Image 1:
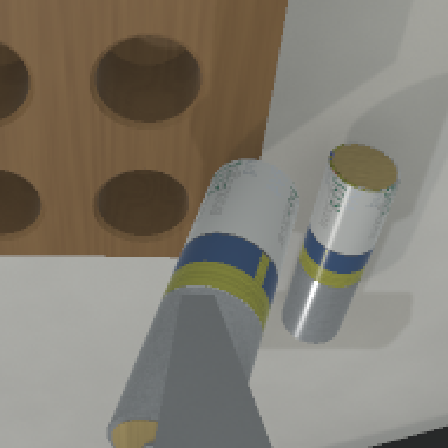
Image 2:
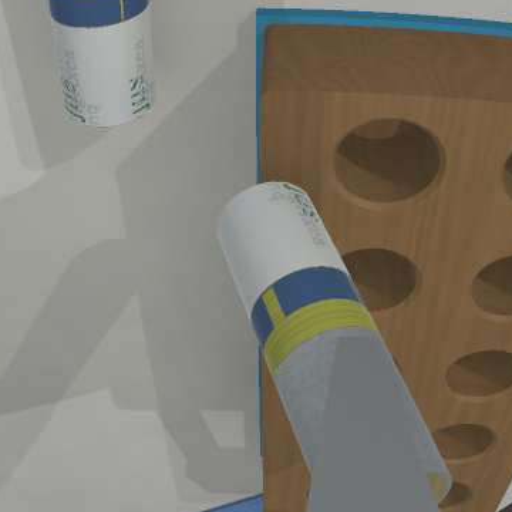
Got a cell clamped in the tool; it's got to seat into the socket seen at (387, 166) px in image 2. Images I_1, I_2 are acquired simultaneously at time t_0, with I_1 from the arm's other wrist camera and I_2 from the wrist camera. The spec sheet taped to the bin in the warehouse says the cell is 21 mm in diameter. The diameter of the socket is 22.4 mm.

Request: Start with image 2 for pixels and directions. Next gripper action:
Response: Swing the cell's back end 18.6 degrees left and 2.5 degrees towards the camera, pivoting on its tip. Move the cell 26.2 mm right and 8.4 mm towards the camera. Then guide it straight in.
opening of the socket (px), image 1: (143,207)
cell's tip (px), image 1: (255,194)
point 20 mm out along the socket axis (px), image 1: (143,268)
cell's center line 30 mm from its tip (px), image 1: (223,286)
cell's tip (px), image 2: (264,219)
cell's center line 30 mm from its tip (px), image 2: (311,324)
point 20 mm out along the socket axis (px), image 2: (396,231)
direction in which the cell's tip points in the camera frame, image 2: [-0.32, -0.77, 0.55]
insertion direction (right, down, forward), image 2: [0.00, -0.80, 0.60]
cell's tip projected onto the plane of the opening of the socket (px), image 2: (265,201)
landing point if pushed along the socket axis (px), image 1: (252,178)
